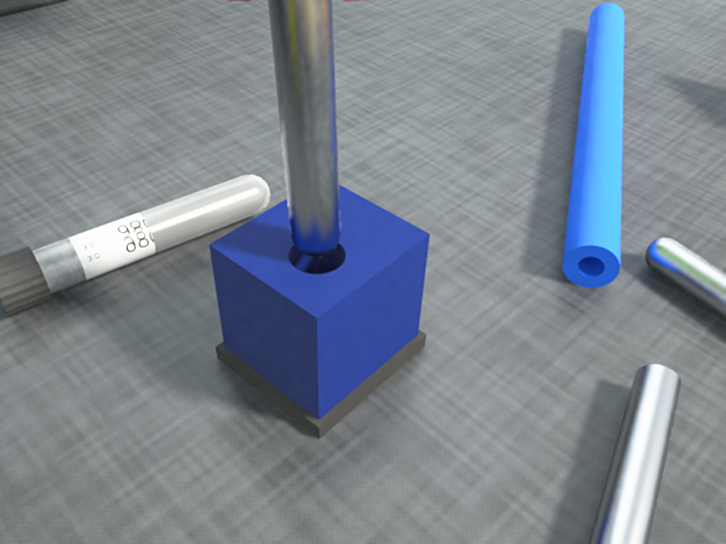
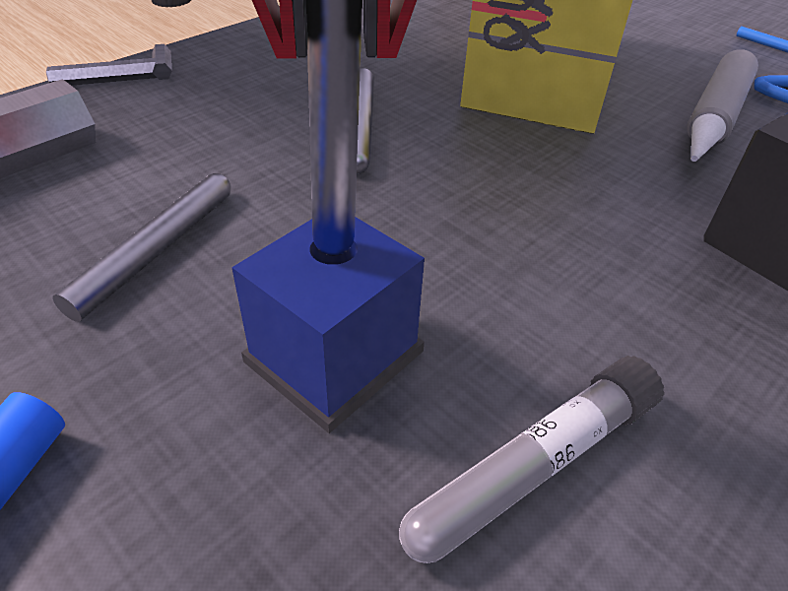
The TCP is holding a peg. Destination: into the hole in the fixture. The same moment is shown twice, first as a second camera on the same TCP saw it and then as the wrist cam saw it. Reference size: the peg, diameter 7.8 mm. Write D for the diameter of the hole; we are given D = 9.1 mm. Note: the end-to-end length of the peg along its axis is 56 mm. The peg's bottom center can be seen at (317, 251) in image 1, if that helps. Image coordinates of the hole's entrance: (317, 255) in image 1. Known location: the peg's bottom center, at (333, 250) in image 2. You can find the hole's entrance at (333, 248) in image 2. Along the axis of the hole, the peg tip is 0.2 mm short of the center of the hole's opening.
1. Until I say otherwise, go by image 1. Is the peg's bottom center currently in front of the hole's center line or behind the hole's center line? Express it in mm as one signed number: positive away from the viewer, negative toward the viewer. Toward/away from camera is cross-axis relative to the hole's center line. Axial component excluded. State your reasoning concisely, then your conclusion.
Image 1: bottom at (317, 251), hole at (317, 255)
Image 2: bottom at (333, 250), hole at (333, 248)
Let g be the gap along the axis, d the offset away from image 1's camera, and s the offset to the right in image 1
s ≈ 0.0 mm
In image 1 it looks 0.6 mm out along the axis: 0.76 g + 0.65 d = 0.6
In image 2 it looks -0.3 mm out along the axis: 0.76 g - 0.65 d + 0.03 s = -0.3
Solving: g = 0.2 mm, d = 0.7 mm
Answer: 0.7
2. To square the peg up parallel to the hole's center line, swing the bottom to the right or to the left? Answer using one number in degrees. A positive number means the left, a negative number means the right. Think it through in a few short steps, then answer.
Bottom at (317, 251)
30 mm back along its center line: (305, 75)
If it were straight, that would be at (313, 75)
The difference has a component of 8.7 px to the left
At about 7.68 px/mm, that's 8.7 / 7.68 = 1.1 mm
Its back end leans asin(1.1 / 30) = 2° that way, so its bottom points to the right
Answer: 2
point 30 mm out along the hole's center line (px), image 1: (313, 79)
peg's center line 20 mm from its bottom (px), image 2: (333, 159)
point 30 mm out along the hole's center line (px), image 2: (326, 103)
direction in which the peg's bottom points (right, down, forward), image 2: [-0.07, 0.71, 0.70]
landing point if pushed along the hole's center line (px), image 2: (333, 251)
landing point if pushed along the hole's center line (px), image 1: (317, 252)
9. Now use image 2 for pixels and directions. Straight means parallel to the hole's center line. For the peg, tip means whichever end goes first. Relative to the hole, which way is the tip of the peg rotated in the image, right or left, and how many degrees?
Left, 2 degrees
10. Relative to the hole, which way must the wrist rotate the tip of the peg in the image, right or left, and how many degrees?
Right, 2 degrees
